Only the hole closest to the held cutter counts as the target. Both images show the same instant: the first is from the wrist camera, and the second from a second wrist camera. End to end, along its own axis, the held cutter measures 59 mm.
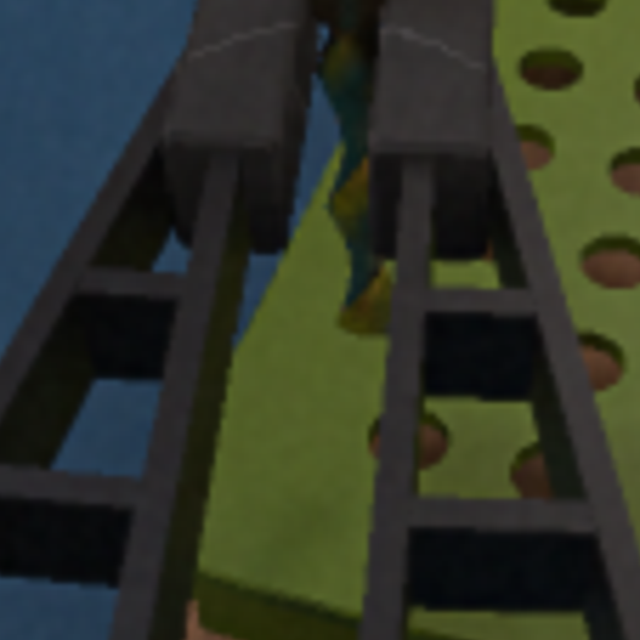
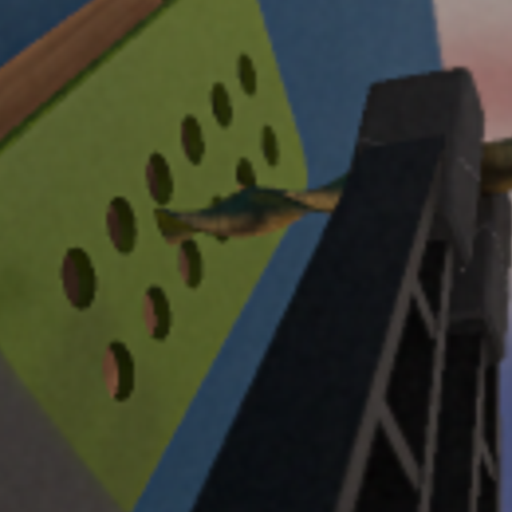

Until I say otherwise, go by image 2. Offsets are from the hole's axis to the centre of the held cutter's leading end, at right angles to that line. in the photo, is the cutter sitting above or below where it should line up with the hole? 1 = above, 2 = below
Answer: 1

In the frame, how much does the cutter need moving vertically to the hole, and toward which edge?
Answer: 4 mm, toward the bottom edge
